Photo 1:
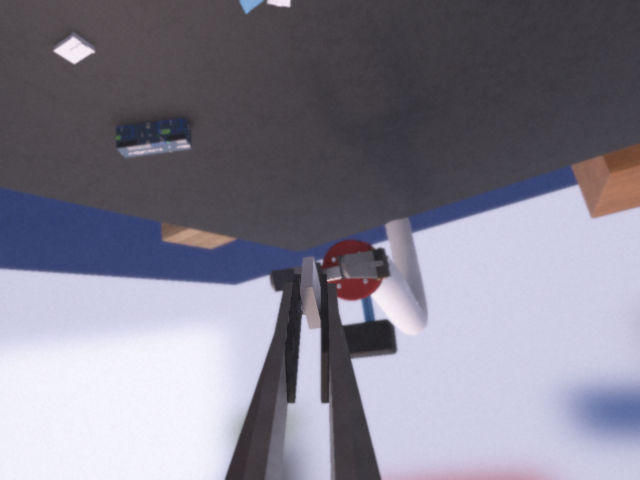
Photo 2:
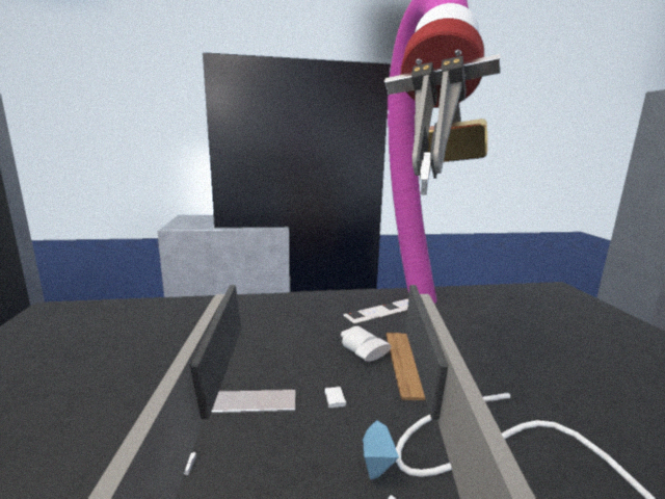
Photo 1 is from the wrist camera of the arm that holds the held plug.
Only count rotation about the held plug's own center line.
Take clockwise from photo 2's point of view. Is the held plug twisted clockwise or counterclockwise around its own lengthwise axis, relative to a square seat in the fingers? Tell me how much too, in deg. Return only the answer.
11° clockwise

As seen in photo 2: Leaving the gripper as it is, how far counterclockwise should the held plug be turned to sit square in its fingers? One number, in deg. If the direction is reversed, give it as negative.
11

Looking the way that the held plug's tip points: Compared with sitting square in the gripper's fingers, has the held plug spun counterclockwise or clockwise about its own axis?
counterclockwise
